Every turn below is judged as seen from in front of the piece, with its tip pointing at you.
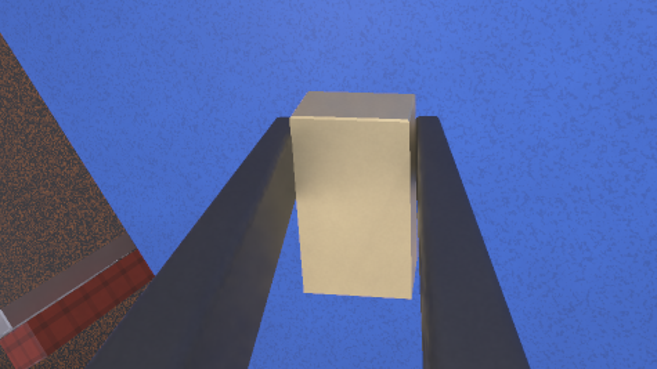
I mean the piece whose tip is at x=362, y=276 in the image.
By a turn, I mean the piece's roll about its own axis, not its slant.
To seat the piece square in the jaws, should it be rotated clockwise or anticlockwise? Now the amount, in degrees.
Clockwise, 6.4 deg
